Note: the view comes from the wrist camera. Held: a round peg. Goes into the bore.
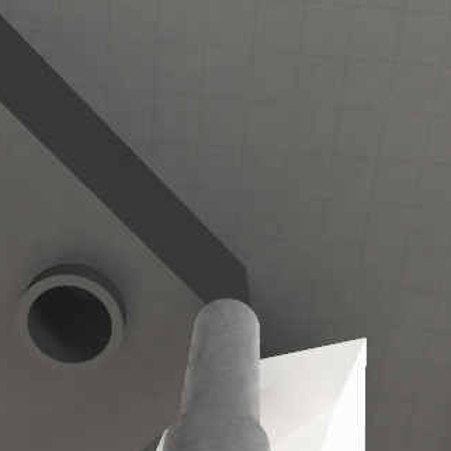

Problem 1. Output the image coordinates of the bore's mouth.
(69, 325)
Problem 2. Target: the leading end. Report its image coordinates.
(226, 329)
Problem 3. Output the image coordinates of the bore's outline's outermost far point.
(65, 362)
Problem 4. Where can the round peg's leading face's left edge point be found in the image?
(194, 322)
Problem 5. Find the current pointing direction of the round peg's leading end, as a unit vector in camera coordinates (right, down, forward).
[0.05, -0.46, 0.88]
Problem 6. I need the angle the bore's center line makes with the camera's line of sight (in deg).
25°
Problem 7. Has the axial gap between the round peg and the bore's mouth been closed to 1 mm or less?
Yes
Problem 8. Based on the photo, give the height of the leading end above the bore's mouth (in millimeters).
0.5 mm
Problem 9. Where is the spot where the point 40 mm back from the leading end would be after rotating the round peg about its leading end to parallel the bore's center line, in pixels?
(232, 443)
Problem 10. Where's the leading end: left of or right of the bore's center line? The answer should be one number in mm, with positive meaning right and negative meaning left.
+28.4
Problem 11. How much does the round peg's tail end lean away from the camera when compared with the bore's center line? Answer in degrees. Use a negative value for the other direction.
+1
